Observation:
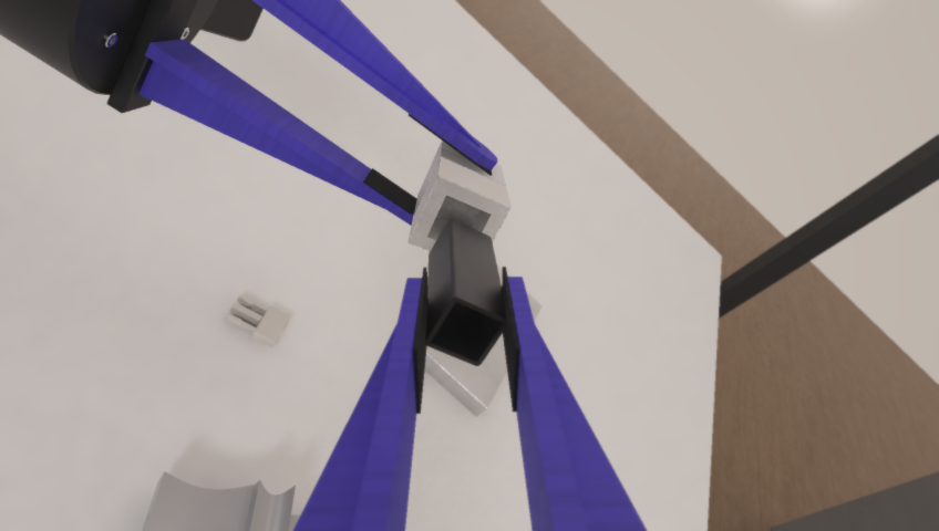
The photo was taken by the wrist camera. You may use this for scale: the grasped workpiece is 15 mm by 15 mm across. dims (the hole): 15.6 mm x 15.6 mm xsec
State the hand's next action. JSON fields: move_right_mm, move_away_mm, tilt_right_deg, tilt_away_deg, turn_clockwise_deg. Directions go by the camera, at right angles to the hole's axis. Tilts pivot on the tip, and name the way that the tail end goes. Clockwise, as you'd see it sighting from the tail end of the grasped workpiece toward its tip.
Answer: {"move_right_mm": -0.3, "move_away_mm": -3.5, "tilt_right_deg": -2, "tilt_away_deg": -1, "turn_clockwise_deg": -4}
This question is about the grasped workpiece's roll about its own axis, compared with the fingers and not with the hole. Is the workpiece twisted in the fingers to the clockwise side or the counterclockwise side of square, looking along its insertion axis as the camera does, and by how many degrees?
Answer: the clockwise side, 28.9 degrees
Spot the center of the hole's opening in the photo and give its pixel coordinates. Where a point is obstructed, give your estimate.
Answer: [458, 225]
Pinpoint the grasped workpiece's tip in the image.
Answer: [459, 247]
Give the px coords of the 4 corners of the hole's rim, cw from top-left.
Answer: [446, 195], [491, 214], [470, 254], [426, 236]
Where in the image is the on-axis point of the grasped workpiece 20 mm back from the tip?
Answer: [462, 278]
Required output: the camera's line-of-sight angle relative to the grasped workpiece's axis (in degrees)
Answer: 25.5
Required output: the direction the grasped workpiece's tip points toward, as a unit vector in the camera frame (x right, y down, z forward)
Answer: [-0.06, -0.46, 0.88]
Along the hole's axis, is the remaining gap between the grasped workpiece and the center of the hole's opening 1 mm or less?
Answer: no
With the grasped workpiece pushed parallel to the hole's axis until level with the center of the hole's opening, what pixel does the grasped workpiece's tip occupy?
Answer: [459, 235]
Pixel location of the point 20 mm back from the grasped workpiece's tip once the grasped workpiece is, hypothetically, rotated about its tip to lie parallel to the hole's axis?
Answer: [460, 277]
